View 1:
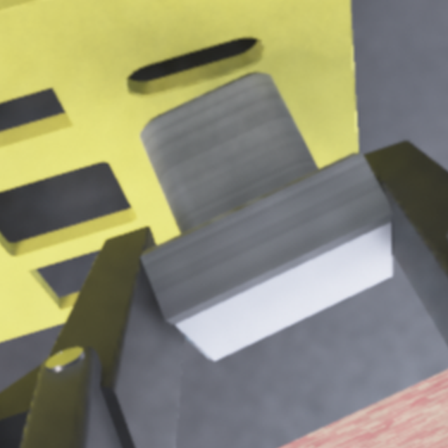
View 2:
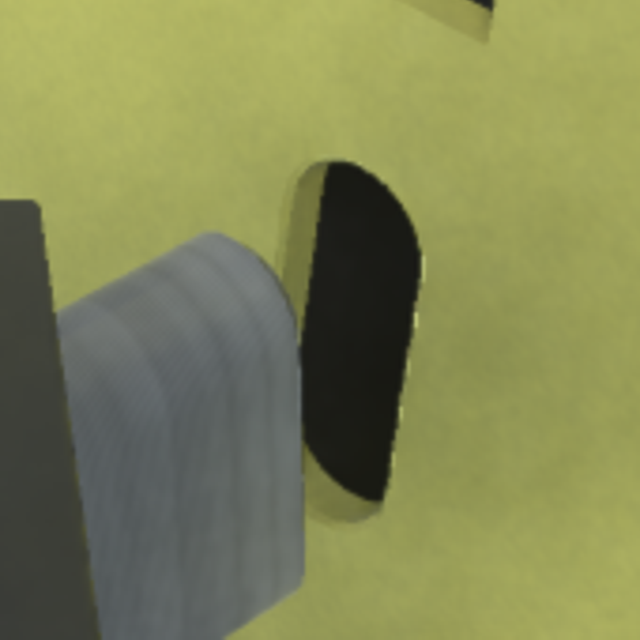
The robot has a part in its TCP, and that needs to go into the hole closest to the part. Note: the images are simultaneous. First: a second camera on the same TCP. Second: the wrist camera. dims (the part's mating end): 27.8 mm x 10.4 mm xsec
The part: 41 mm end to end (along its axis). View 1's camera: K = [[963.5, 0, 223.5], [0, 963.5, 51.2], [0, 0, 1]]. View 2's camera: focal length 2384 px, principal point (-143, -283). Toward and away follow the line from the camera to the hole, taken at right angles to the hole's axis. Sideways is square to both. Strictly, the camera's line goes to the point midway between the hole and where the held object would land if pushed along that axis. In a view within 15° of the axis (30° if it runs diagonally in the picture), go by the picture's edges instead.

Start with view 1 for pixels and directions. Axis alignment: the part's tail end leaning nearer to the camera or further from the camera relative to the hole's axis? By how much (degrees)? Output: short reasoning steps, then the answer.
If it were straight, the part would be seen about 58° from end-on
It's seen about 65° from end-on
Its tail end leans 65 - 58 = 7° further from the camera, so its leading end points nearer to the camera
=> Further, 7°
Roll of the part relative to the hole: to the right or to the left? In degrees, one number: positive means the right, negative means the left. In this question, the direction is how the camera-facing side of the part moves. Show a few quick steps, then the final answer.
Across its leading end, its midline runs from (144, 130) to (263, 75)
Matched to the hole, that would run from (143, 129) to (263, 77)
So it's rolled about 4° to the left
=> -4
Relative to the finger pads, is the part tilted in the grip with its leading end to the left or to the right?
Left
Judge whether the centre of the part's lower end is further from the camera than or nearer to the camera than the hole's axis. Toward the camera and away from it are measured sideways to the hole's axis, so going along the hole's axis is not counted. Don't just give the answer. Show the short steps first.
View 1: leading end at (204, 103), hole at (195, 68)
View 2: leading end at (259, 408), hole at (334, 347)
Let g be the gap along the axis, d the offset away from view 1's camera, and s the offset to the right in view 1
s ≈ -0.4 mm
In view 1 it looks 6.9 mm out along the axis: 0.83 g + 0.56 d = 6.9
In view 2 it looks 0.8 mm across the axis (down is positive): -0.81 d + 0.59 s = 0.8
Solving: g = 9.2 mm, d = -1.3 mm
=> Nearer
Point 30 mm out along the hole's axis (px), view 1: (234, 200)
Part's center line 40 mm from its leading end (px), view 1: (293, 294)
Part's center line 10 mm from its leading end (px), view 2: (138, 480)
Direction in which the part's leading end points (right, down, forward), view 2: [0.83, -0.31, 0.46]
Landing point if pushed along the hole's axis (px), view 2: (350, 352)
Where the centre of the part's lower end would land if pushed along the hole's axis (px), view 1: (193, 65)
